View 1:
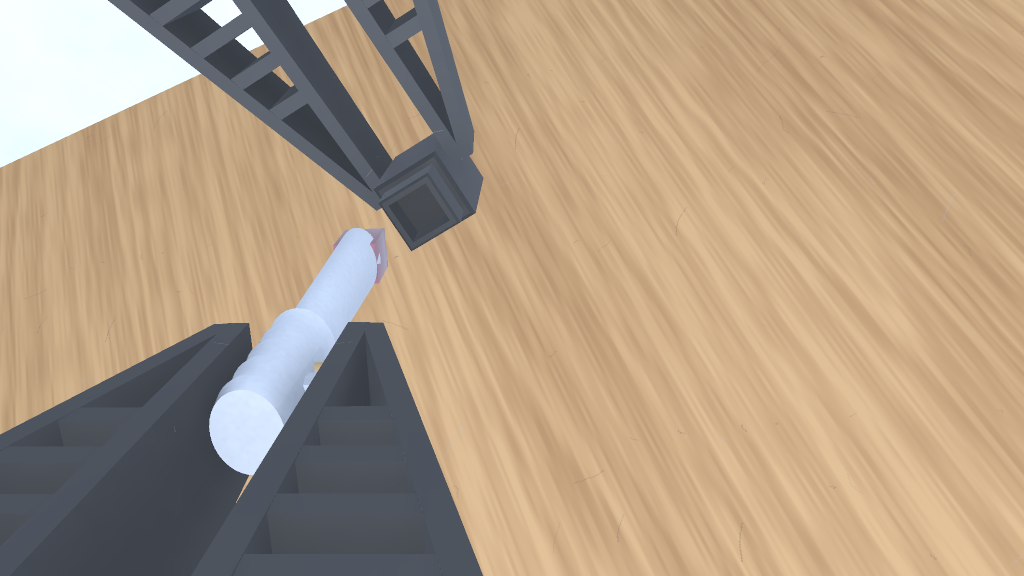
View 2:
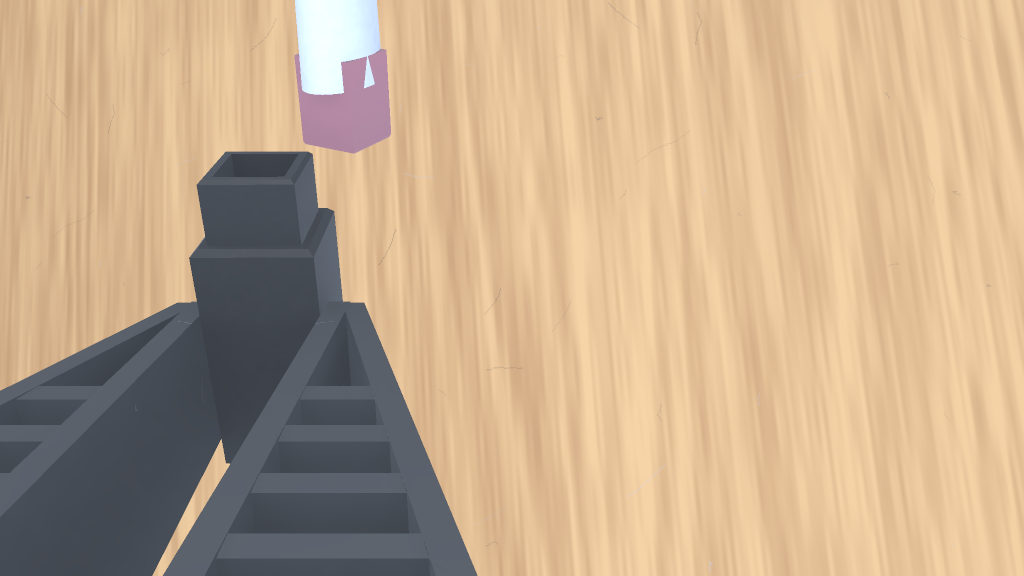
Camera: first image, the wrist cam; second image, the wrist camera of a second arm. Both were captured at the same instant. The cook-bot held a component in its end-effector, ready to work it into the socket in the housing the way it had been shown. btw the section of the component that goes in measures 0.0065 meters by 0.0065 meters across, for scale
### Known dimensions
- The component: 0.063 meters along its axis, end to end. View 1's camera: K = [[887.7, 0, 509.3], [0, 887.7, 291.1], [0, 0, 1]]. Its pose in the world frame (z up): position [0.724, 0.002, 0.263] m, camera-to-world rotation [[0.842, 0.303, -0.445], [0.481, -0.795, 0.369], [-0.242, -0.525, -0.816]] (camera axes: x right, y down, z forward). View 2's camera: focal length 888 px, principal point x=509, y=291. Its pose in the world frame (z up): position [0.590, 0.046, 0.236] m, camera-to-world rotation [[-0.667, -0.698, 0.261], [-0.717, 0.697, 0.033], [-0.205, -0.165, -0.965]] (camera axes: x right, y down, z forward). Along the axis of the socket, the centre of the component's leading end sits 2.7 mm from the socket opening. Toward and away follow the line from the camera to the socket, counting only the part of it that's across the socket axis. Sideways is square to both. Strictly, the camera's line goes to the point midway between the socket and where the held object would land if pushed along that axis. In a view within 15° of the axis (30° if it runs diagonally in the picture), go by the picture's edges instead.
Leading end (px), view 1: x=367, y=247
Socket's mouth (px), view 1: x=419, y=213
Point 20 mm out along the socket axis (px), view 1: x=402, y=250
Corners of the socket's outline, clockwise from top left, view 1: x=388, y=205, x=425, y=183, x=449, y=220, x=413, y=242
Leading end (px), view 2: x=348, y=140
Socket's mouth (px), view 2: x=256, y=165
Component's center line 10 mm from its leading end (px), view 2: x=340, y=43
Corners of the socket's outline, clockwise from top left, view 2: x=231, y=154, x=298, y=153, x=284, y=176, x=211, y=176
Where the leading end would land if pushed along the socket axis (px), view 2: x=350, y=165
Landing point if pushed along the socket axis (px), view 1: x=370, y=242

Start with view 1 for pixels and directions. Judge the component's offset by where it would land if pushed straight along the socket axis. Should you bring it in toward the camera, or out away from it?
In toward the camera

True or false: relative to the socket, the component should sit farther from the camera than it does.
False

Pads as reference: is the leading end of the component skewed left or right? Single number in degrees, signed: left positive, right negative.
-1

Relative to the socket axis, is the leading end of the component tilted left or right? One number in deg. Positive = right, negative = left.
1

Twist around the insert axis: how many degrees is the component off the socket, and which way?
29°, clockwise

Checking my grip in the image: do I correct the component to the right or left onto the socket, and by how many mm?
Right, 5 mm
